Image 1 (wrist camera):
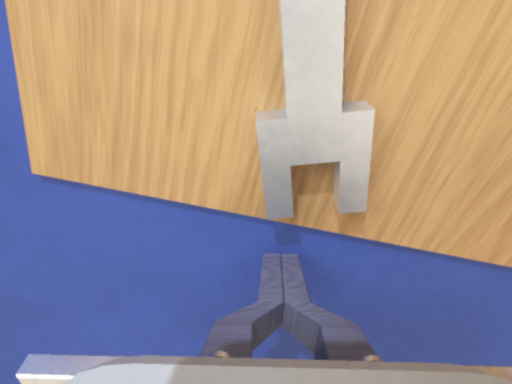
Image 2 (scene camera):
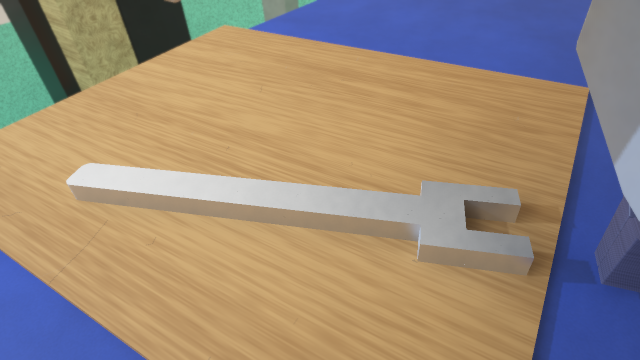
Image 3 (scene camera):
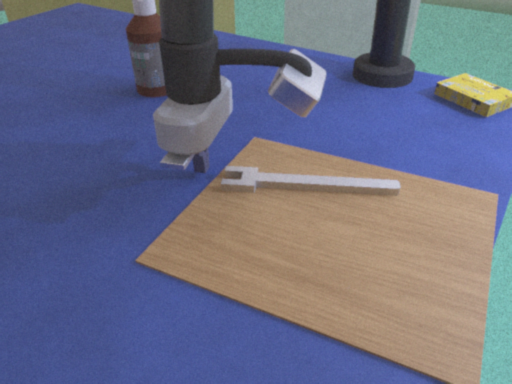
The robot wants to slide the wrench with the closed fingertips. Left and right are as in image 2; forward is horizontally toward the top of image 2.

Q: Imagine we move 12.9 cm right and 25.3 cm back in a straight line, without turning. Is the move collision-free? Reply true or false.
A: false
